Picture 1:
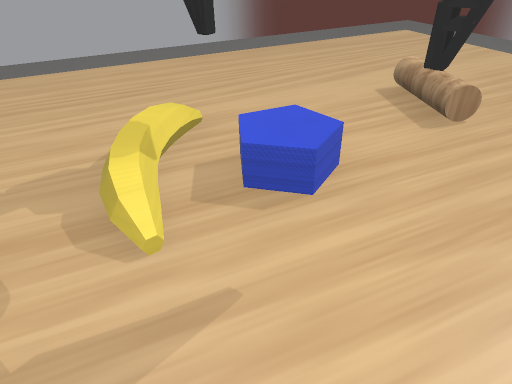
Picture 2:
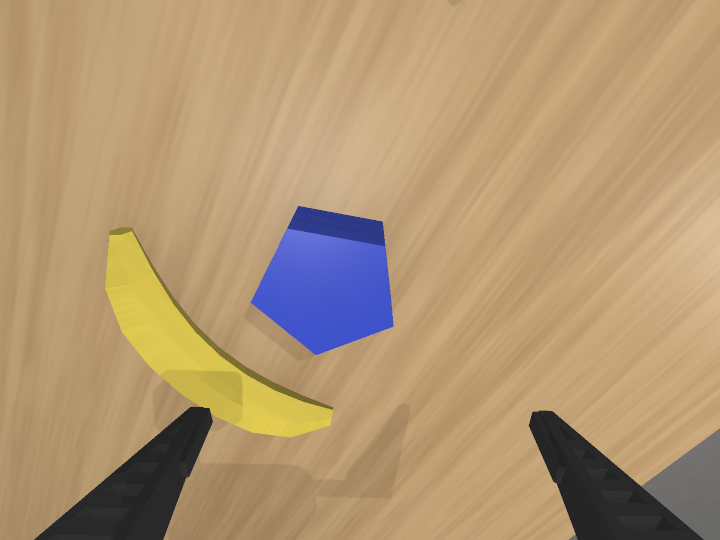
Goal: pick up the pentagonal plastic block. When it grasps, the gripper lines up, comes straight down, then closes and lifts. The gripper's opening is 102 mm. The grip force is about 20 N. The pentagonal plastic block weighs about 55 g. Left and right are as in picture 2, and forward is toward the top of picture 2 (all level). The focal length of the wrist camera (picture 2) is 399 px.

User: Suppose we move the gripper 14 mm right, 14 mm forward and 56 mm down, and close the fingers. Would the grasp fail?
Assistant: Yes.

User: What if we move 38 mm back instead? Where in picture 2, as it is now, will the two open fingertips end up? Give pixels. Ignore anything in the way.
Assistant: (229, 487) and (509, 492)

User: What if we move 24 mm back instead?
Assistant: (223, 462) and (516, 466)

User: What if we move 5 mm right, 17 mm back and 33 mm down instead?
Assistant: (258, 381) and (505, 384)

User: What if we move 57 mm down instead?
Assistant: (255, 315) and (484, 317)

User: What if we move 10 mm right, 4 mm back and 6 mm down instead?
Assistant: (249, 409) and (550, 412)

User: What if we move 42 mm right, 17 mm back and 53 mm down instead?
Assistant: (349, 352) and (574, 354)

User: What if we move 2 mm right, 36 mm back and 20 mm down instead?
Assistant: (249, 438) and (500, 441)

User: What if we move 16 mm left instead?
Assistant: (162, 413) and (479, 417)
